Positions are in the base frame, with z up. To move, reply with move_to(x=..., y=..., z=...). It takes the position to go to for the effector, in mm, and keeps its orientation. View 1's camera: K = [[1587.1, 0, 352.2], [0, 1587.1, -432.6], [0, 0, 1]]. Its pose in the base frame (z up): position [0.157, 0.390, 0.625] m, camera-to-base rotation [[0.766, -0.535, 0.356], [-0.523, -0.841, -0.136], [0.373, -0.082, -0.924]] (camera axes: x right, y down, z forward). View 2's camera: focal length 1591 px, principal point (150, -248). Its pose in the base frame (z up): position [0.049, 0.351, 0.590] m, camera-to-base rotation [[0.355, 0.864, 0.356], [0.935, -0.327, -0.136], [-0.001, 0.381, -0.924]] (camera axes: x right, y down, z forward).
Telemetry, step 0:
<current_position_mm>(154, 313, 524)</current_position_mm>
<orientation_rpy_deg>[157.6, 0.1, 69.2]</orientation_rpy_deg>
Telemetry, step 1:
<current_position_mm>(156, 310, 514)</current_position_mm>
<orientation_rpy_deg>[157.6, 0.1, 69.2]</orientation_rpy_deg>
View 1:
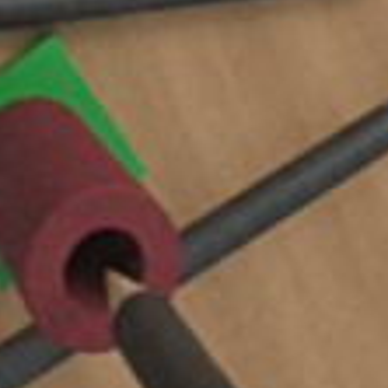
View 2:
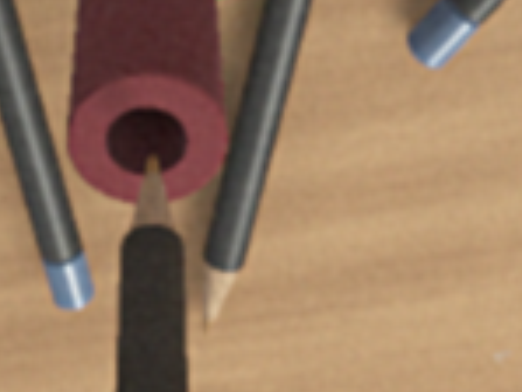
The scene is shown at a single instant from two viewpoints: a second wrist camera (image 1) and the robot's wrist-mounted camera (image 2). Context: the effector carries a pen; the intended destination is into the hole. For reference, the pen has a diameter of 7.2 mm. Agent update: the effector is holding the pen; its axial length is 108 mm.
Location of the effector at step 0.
(154, 313, 524)

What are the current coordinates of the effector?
(156, 310, 514)

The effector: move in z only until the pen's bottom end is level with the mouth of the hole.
move_to(x=156, y=310, z=511)

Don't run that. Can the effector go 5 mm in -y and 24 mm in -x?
move_to(x=132, y=305, z=514)
